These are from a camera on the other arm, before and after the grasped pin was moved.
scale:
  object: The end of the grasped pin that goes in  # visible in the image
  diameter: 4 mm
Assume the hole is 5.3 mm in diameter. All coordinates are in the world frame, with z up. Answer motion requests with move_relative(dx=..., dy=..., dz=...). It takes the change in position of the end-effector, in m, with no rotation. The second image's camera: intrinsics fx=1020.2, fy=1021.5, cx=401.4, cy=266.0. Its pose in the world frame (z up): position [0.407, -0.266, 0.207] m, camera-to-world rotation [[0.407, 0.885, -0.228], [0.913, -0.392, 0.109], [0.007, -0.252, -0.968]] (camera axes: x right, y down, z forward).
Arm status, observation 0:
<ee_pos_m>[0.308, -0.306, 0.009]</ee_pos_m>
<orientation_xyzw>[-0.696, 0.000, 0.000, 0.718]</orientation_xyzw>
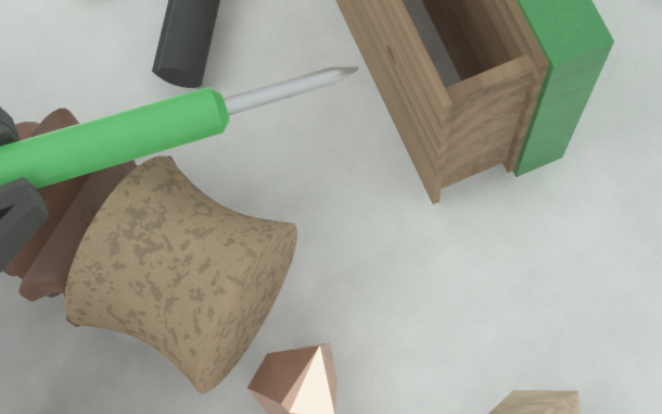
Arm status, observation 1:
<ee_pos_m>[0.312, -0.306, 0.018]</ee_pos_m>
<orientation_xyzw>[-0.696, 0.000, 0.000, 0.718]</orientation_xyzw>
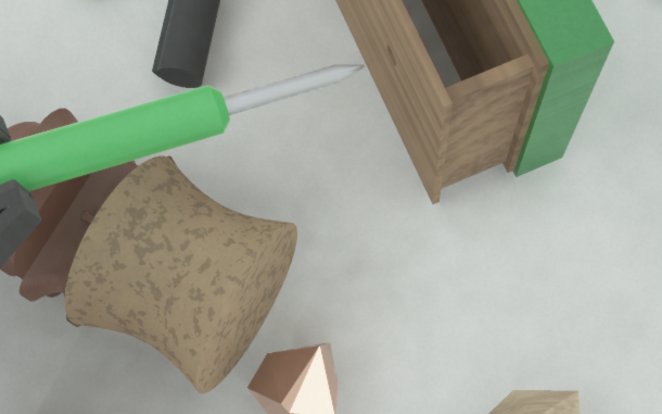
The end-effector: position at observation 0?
[0.308, -0.306, 0.009]
